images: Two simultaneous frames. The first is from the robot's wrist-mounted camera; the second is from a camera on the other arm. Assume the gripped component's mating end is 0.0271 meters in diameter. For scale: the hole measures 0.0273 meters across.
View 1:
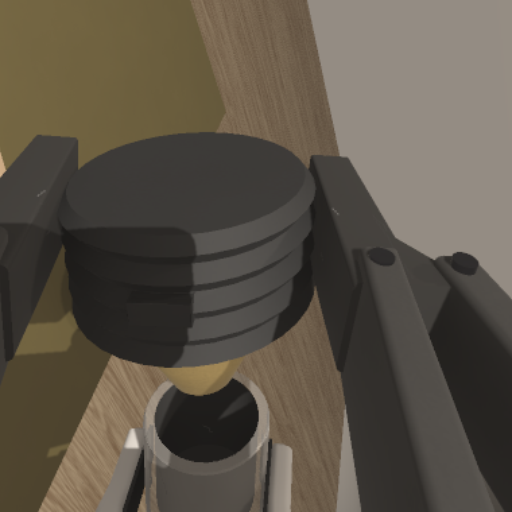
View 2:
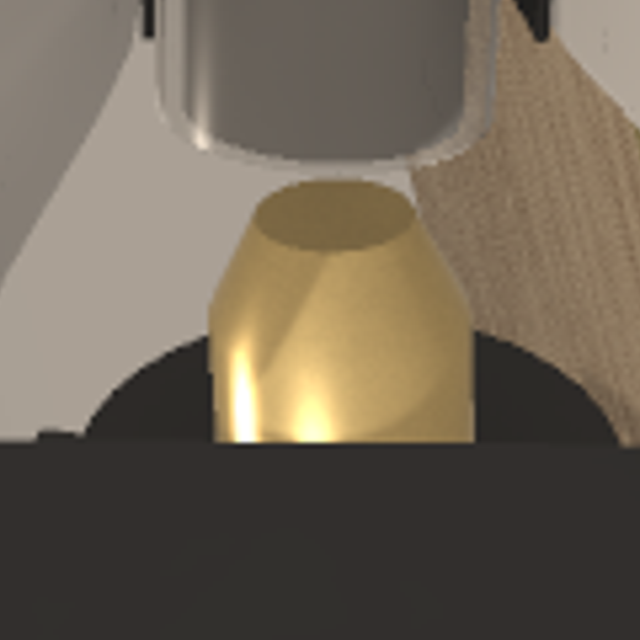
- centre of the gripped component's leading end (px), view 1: [202, 369]
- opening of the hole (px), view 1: [207, 413]
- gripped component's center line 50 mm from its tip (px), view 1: [189, 196]
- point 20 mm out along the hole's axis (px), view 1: [208, 354]
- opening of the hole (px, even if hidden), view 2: [322, 107]
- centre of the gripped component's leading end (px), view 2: [334, 213]
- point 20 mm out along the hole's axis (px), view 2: [317, 290]
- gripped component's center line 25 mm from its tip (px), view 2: [344, 427]
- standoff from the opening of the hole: 12.5 mm
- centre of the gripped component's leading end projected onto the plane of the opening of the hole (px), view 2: [337, 99]
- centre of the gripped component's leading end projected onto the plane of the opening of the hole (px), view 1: [202, 406]
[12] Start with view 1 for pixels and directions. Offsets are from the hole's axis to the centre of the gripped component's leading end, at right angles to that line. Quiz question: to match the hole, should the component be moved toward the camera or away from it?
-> Toward it
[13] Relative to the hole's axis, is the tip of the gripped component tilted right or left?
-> right
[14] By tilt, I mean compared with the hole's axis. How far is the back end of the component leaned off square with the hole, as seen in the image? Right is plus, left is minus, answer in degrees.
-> -3.9°
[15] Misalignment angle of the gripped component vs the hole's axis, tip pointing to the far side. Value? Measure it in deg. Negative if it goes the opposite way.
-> -2.1
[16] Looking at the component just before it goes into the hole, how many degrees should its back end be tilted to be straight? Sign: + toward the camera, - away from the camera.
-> +2.1°
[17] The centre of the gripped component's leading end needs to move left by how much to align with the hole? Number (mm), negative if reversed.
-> -1.3
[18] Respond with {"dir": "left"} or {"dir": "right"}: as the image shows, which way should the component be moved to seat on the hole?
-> {"dir": "right"}
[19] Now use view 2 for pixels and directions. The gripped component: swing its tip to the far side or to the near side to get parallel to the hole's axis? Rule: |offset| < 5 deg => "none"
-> none
